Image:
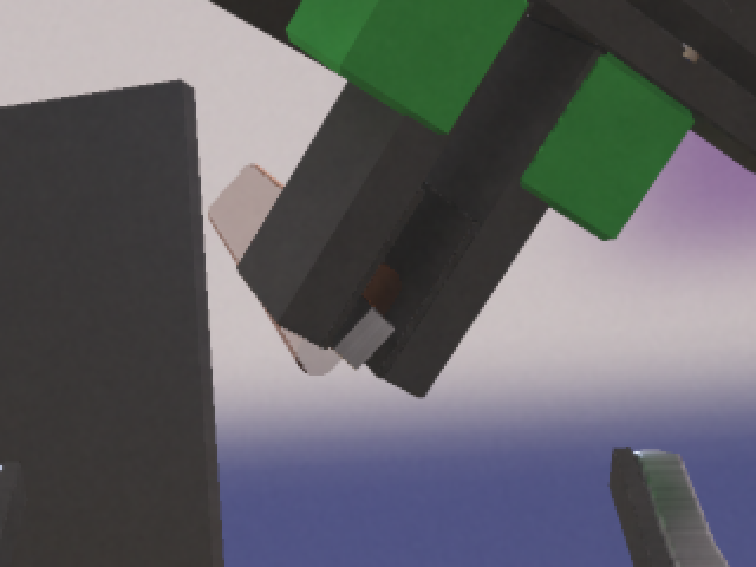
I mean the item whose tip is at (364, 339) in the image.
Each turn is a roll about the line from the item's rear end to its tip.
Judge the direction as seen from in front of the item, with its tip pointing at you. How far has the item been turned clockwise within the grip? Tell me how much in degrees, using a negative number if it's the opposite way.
12

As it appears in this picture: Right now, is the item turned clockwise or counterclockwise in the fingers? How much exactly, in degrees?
Clockwise, 12 degrees
